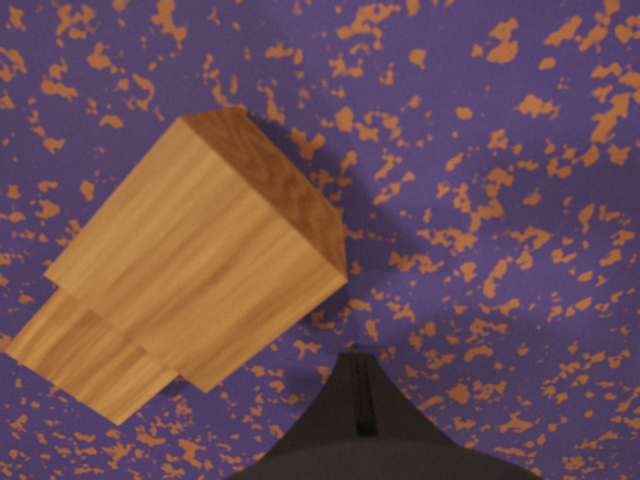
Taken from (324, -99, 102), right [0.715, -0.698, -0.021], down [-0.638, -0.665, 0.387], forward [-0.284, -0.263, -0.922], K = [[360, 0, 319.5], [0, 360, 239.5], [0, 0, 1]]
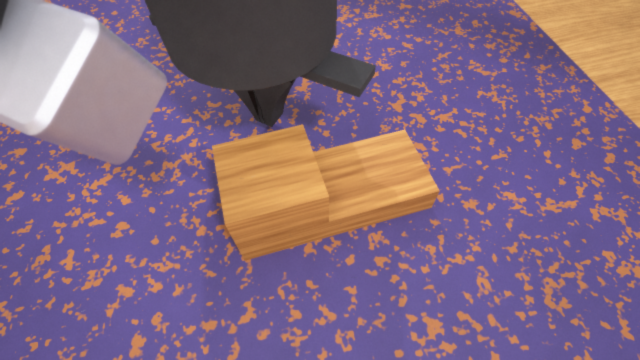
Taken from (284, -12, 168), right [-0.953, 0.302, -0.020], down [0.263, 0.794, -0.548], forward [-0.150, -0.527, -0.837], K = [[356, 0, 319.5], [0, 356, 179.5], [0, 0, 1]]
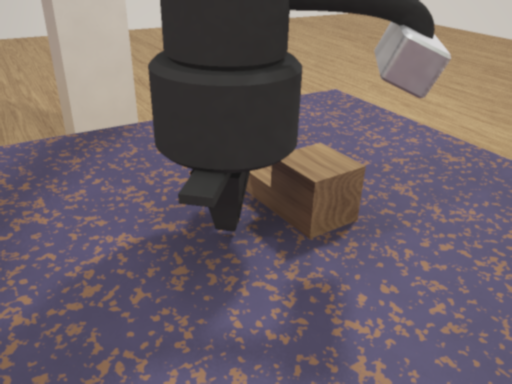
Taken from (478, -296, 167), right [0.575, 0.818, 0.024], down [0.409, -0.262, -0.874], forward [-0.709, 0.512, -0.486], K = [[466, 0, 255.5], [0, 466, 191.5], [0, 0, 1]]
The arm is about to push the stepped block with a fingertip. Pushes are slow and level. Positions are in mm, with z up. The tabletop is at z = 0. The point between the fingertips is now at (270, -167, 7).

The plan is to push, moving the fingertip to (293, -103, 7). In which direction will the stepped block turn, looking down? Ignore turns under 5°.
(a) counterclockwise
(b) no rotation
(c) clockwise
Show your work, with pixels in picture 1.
The push goes from (354, 366) to (257, 187).
In picture 1, it goes mostly up.
The center of mass is at (183, 273). Projected to the push's height, it's at (195, 258).
The push's line passes right of the center of mass.
Pushing up, right of the center of mass, turns it counterclockwise.
Answer: a
